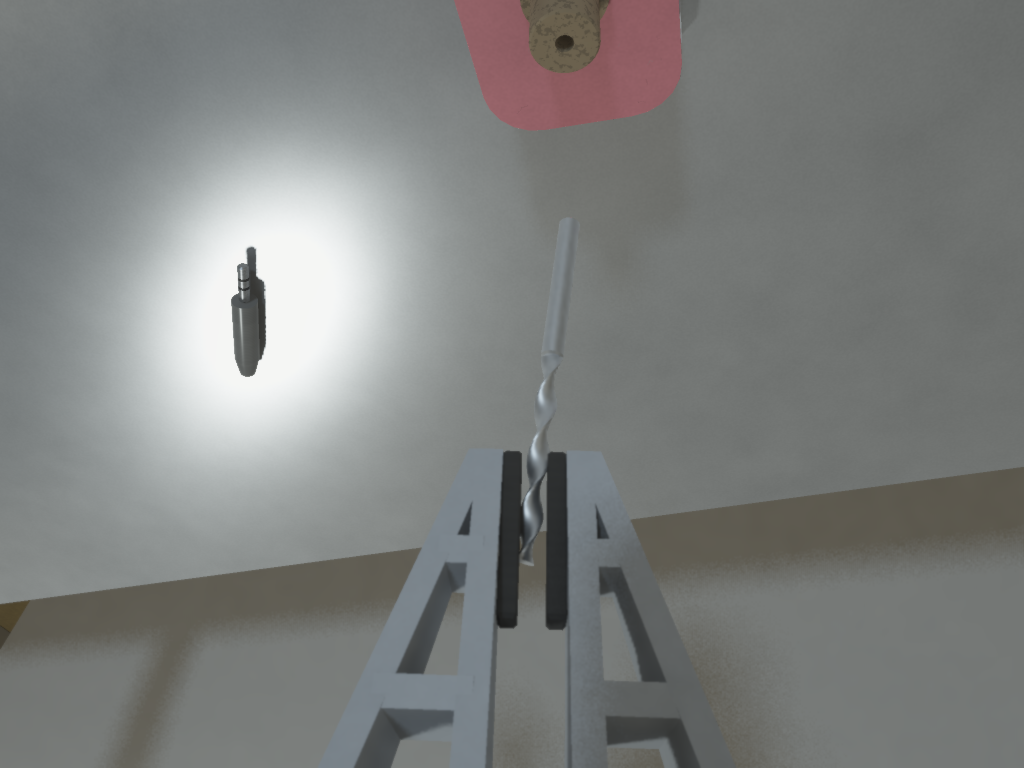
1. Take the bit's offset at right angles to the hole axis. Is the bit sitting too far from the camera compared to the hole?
Yes
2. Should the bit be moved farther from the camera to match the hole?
No
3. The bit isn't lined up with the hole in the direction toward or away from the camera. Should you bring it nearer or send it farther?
Nearer
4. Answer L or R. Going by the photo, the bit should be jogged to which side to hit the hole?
L
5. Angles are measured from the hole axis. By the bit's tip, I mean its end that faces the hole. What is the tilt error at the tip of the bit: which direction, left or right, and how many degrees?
Right, 6°
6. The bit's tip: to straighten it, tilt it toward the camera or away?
Away, by 5°.
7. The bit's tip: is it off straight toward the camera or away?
Toward, by 5°.
